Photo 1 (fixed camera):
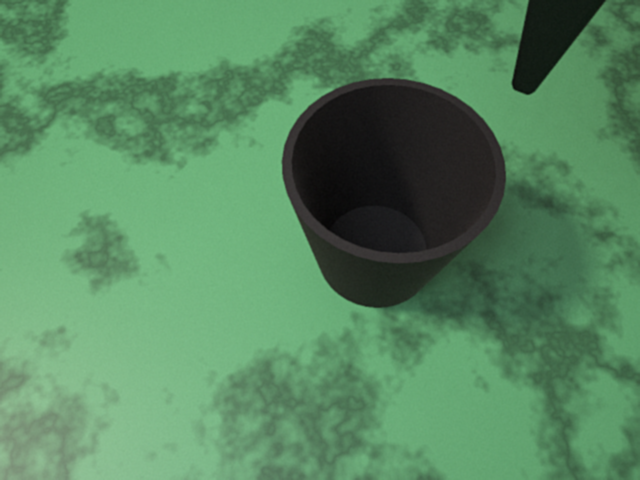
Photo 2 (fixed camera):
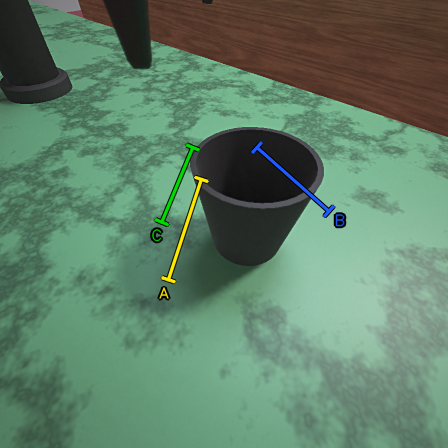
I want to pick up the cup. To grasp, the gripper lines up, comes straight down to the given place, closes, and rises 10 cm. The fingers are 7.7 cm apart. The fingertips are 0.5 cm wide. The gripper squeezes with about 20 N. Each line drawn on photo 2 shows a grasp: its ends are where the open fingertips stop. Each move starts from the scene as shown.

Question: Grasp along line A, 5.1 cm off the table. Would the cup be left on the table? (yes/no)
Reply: yes

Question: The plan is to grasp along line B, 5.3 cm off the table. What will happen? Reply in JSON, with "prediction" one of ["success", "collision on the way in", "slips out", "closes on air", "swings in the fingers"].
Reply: {"prediction": "slips out"}
